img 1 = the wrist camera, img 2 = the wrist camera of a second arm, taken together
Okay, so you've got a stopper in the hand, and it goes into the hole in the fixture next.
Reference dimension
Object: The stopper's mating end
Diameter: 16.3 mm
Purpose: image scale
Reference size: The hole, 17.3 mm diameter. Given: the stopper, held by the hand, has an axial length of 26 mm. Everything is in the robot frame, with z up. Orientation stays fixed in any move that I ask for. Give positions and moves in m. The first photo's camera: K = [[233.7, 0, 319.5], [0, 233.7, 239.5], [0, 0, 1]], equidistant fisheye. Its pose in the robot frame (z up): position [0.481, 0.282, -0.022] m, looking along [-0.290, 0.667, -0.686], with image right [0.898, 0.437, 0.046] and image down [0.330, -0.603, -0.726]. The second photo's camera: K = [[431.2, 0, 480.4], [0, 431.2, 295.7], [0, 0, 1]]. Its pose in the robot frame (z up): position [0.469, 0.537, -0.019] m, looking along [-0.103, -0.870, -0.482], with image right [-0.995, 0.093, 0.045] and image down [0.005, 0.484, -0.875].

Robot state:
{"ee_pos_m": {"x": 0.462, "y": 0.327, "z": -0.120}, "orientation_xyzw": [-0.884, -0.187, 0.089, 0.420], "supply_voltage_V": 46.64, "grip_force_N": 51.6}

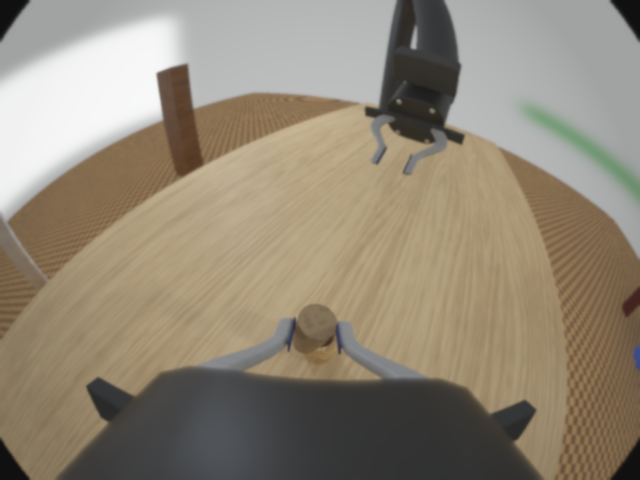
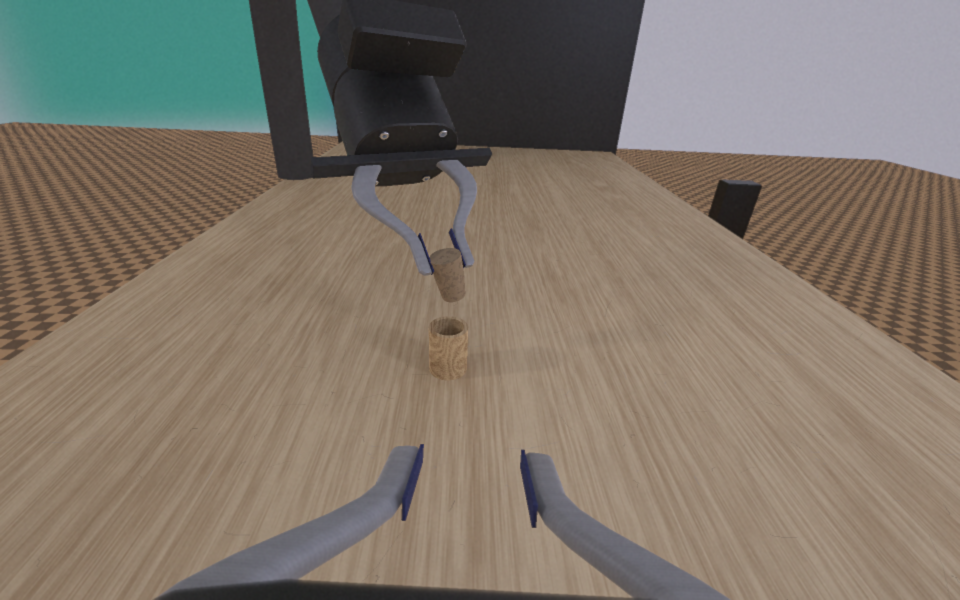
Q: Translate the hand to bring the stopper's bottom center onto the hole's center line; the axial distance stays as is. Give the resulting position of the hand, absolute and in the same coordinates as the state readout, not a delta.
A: {"x": 0.465, "y": 0.340, "z": -0.120}
